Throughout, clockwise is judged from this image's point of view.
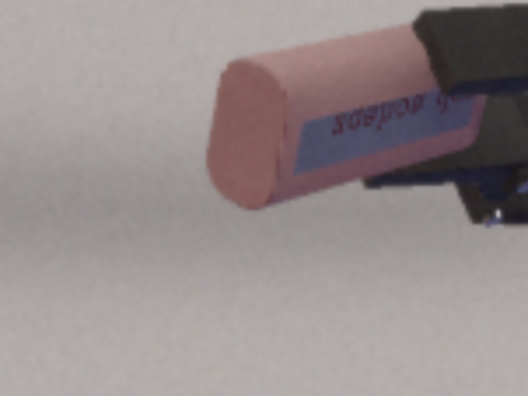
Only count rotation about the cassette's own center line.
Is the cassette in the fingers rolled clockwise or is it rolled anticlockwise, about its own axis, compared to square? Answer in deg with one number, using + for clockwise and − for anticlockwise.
-31
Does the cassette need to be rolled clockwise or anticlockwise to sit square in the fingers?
Clockwise
